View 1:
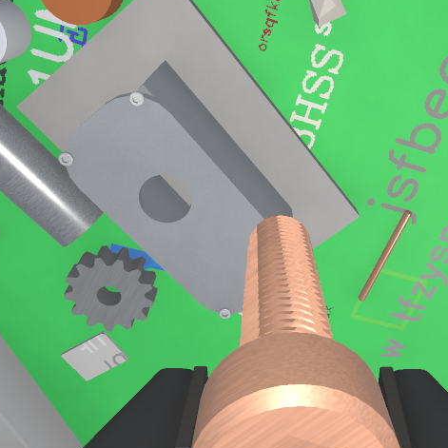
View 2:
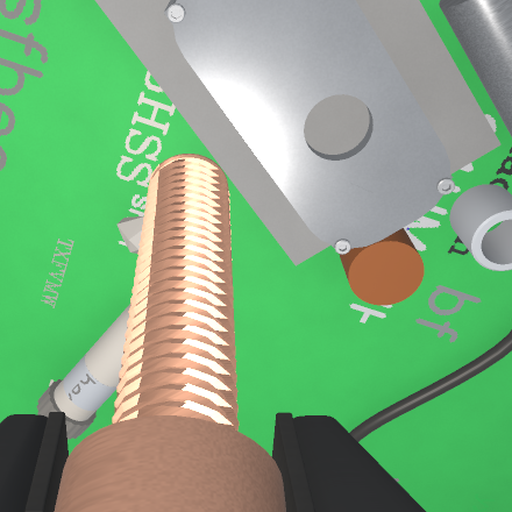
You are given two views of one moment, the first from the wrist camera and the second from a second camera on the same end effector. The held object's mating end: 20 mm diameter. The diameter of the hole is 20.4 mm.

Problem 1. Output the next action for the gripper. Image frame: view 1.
Swing the held object's tail end 2° right and 8° away from the camera, pivoting on its tip. Shift the held object 0.042 m left and 0.011 m away from the camera. Then slide it straight in.
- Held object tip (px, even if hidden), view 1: [279, 243]
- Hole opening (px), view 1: [165, 199]
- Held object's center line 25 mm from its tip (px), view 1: [281, 274]
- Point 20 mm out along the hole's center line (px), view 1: [156, 221]
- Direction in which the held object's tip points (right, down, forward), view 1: [-0.04, -0.31, 0.95]
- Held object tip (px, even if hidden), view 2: [189, 187]
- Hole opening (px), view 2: [338, 128]
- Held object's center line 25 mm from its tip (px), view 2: [185, 245]
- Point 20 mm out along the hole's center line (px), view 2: [350, 149]
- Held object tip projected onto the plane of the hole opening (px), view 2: [194, 133]
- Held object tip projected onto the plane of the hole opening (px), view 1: [275, 190]

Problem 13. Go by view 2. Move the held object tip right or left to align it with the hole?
Right

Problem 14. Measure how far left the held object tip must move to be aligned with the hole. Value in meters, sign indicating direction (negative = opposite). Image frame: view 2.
-0.042
